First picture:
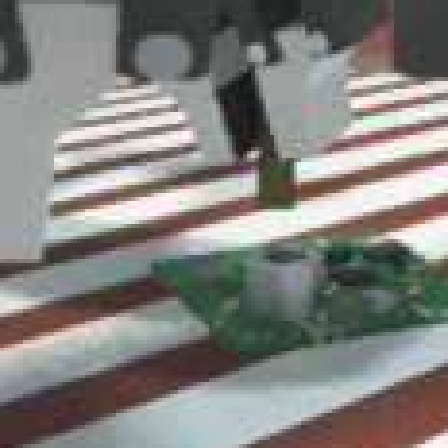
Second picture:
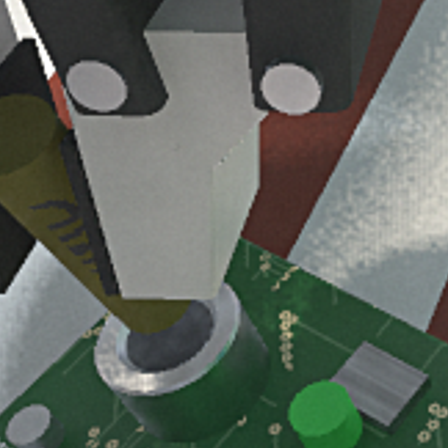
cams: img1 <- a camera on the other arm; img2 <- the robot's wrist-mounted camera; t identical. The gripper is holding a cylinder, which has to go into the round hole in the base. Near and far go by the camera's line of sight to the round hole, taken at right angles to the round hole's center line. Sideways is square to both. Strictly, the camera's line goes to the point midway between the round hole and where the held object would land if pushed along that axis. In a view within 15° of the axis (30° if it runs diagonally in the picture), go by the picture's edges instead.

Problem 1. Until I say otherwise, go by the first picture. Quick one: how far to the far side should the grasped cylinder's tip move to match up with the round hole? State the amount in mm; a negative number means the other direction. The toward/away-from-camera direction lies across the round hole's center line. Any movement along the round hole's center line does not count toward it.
-4
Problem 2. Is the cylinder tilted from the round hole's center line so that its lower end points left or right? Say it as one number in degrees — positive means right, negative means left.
-3
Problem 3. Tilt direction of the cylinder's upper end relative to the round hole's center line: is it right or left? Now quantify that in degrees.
Right, 3°
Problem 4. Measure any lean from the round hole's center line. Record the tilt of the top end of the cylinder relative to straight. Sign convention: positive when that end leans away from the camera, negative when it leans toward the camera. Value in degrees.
11°
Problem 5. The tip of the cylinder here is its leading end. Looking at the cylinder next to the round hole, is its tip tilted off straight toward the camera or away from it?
Its tip is tilted off toward the camera.
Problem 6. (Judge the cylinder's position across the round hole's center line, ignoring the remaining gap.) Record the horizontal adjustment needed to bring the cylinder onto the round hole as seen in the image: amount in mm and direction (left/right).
1 mm right
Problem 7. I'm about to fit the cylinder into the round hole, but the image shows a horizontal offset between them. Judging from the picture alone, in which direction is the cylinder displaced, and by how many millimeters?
Left, 1 mm.
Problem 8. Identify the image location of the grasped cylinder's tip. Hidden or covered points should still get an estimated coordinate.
[275, 209]
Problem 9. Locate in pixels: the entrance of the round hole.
[283, 253]
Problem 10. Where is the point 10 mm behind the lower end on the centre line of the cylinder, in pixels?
[276, 166]
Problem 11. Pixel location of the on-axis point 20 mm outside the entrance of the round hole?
[279, 169]
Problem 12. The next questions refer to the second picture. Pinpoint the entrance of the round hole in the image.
[166, 329]
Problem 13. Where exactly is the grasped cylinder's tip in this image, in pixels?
[154, 298]
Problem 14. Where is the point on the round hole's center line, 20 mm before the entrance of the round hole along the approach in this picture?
[92, 225]
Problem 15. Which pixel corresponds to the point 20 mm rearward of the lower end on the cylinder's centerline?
[75, 210]
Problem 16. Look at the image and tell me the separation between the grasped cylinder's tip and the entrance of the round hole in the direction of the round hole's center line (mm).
10 mm
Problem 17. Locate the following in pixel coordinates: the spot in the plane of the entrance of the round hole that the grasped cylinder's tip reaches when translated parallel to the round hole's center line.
[187, 345]
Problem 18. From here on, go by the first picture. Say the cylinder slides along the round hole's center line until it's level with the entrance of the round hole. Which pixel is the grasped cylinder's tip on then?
[277, 248]
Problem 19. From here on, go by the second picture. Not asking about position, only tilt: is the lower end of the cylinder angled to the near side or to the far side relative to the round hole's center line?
Far side
